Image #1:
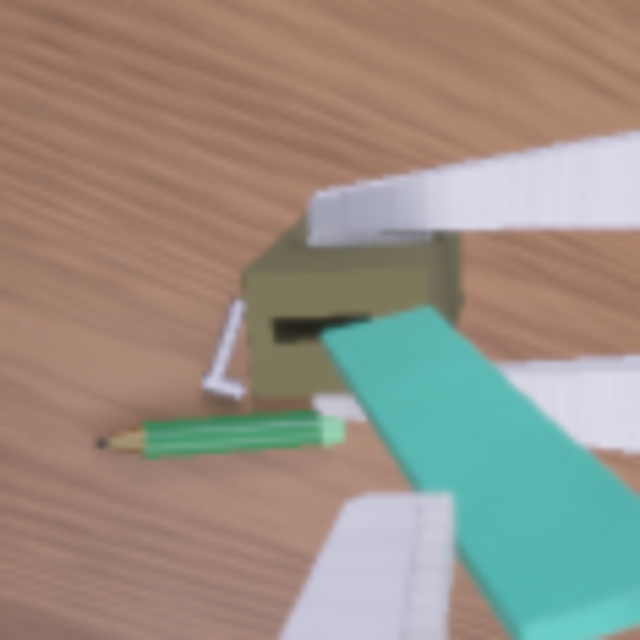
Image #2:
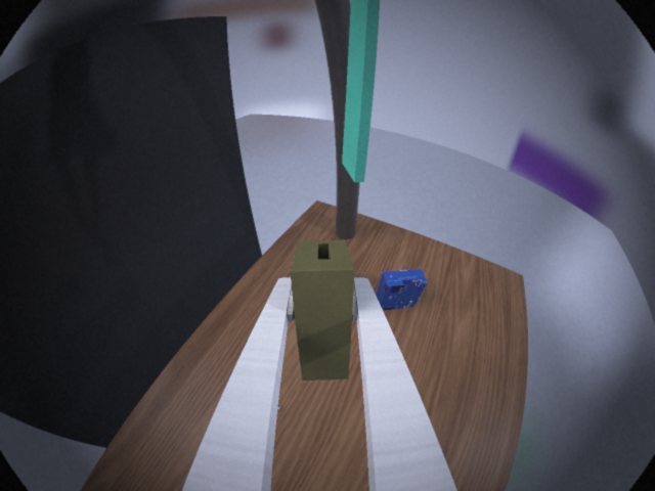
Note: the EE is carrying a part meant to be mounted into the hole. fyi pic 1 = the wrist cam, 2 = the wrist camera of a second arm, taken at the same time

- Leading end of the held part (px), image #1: (377, 329)
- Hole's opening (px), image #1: (322, 329)
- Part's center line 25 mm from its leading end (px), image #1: (419, 378)
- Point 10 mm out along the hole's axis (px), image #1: (309, 347)
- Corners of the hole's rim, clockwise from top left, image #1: (270, 317), (372, 315), (374, 342), (273, 343)
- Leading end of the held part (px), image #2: (352, 172)
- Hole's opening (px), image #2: (323, 250)
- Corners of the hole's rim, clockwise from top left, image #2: (318, 243), (328, 243), (330, 259), (317, 259)
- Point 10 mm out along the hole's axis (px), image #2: (323, 226)
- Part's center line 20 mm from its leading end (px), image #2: (357, 106)
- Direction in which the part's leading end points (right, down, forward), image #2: [-0.03, 0.74, 0.67]
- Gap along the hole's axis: 31 mm
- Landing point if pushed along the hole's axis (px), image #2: (350, 265)
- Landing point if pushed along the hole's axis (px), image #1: (407, 274)
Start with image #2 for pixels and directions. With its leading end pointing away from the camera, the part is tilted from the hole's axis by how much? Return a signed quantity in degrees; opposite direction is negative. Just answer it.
+20.3
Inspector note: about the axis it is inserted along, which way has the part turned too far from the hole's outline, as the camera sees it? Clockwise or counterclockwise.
counterclockwise
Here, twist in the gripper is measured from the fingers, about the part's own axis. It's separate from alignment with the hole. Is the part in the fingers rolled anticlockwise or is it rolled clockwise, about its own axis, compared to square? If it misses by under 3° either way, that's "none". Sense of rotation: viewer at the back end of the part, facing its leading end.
Anticlockwise
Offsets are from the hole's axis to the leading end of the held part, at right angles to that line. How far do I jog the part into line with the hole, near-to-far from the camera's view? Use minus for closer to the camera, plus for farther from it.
+14 mm
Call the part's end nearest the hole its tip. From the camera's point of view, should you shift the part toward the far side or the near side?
The far side
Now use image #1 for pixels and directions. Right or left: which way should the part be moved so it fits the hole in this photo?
left
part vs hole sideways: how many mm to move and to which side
14 mm, left
